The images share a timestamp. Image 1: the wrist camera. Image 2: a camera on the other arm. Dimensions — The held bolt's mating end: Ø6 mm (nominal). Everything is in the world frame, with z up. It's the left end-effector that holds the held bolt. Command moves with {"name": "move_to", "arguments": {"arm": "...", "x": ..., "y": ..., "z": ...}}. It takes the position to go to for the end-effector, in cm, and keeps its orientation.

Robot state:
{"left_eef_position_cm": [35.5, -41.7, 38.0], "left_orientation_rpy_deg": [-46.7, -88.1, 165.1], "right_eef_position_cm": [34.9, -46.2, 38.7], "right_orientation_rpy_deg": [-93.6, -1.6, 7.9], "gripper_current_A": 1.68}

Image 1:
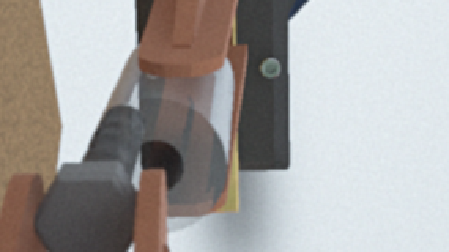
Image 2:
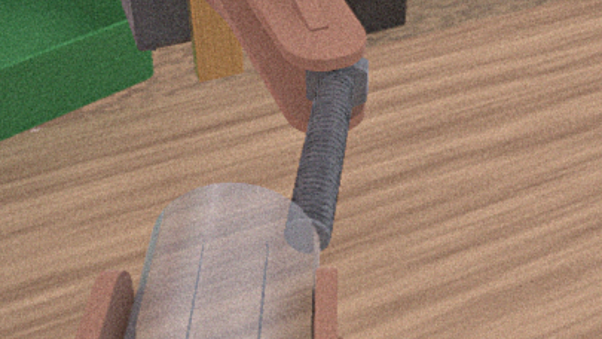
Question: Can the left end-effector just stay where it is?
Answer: {"name": "move_to", "arguments": {"arm": "left", "x": 35.5, "y": -41.7, "z": 38.0}}
